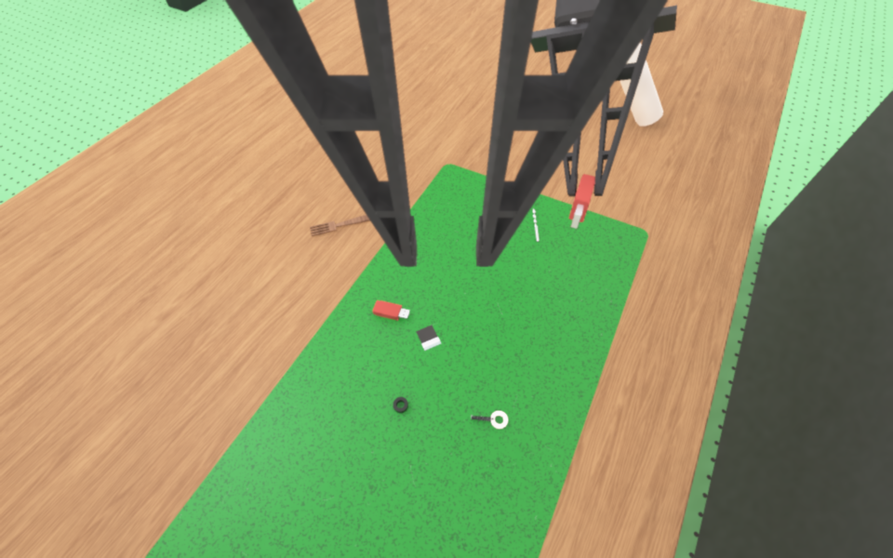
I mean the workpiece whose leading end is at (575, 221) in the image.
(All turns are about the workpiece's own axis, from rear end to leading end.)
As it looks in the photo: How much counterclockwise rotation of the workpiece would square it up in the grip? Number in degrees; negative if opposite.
18
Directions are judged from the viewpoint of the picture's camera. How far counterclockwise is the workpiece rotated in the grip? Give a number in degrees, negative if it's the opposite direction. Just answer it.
-18
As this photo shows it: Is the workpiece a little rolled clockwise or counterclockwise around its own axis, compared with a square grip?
clockwise
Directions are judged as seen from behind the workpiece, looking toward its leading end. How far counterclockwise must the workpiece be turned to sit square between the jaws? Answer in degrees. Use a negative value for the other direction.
-18
